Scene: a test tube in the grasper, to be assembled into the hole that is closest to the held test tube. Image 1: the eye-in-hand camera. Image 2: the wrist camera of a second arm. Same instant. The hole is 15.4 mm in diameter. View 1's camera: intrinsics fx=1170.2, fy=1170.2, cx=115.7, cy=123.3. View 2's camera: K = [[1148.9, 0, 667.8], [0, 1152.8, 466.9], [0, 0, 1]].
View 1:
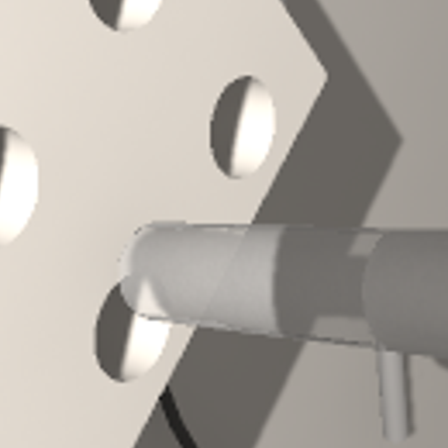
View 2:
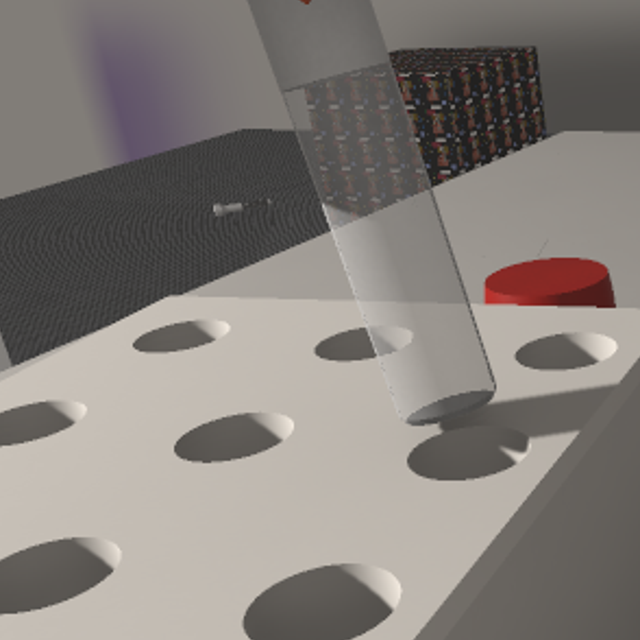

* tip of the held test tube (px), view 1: (152, 270)
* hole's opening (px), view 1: (133, 326)
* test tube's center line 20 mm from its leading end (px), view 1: (257, 279)
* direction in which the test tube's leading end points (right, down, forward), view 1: [-0.62, 0.05, 0.79]
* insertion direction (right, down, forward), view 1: [-0.72, -0.12, 0.69]
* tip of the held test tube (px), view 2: (450, 407)
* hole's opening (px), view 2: (469, 452)
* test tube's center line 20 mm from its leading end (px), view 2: (398, 258)
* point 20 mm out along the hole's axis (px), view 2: (443, 298)
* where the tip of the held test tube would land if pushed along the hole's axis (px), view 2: (453, 427)
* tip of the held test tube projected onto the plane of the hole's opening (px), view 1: (137, 266)
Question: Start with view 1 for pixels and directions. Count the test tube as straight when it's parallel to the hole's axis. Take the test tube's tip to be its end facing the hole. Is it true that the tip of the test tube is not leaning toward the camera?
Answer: Yes
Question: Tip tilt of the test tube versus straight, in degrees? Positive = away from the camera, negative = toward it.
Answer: +10°
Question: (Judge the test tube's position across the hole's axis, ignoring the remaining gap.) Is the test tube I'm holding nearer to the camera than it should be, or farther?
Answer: It's nearer than it should be.
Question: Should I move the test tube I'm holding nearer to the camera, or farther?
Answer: I should move it farther.
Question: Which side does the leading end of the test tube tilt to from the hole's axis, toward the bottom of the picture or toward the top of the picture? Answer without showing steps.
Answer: down
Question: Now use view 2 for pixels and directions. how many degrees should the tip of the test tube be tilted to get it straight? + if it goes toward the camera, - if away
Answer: -8°
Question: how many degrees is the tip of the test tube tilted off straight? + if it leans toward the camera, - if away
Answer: +8°
